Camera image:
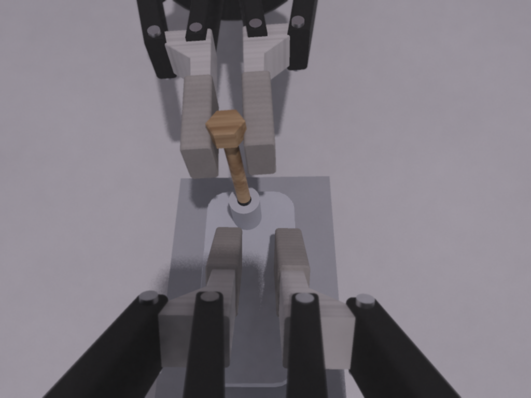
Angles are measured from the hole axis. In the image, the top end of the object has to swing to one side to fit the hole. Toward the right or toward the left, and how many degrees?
Toward the right, 2°

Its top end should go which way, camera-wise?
Toward the camera.

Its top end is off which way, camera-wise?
Away from the camera.

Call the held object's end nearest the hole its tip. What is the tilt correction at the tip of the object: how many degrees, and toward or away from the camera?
9° away from the camera
